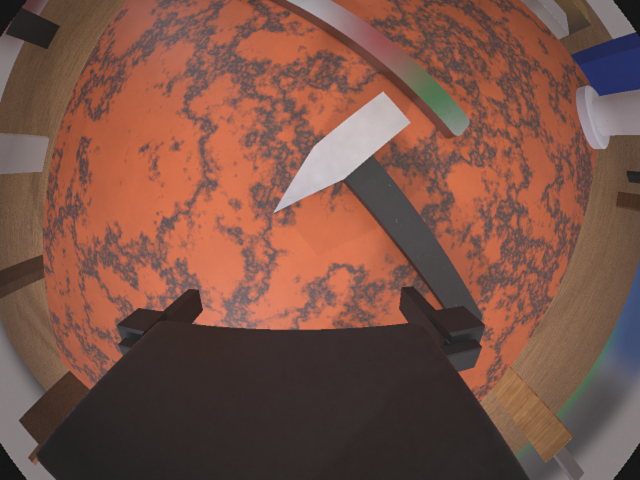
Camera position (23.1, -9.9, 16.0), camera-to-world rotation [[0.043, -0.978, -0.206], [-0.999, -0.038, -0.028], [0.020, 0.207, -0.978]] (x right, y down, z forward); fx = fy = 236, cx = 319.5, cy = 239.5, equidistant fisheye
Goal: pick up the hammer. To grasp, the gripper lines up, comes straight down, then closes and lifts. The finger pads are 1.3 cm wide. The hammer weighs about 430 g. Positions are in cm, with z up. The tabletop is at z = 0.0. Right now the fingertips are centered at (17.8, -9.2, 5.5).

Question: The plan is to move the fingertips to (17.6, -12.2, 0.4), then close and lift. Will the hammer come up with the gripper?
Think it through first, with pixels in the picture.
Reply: Open fingertips: (272, 274) and (413, 269)
Their height above the table: 0.4 cm
Way in: a finger hits the hammer at (427, 282).
Answer: No

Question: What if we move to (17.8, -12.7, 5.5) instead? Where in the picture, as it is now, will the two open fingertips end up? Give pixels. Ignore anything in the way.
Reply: (263, 304) and (454, 293)

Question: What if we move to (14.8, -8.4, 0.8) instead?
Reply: (224, 307) and (362, 306)
